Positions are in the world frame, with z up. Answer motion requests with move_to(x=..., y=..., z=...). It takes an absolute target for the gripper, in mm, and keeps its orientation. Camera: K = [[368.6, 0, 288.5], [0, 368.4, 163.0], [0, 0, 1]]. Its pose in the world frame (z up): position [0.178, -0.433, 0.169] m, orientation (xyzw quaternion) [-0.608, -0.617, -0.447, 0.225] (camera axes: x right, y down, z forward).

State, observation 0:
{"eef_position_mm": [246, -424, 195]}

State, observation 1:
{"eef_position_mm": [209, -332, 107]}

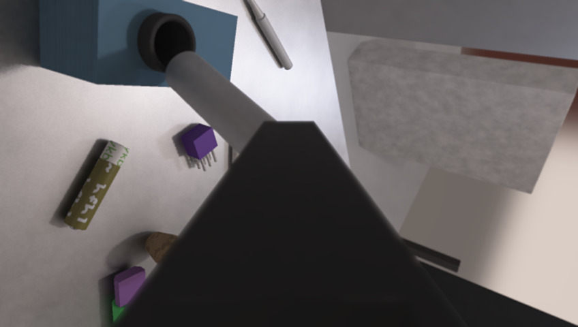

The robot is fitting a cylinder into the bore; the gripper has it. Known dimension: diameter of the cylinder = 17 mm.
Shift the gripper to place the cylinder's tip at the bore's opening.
move_to(x=200, y=-335, z=103)
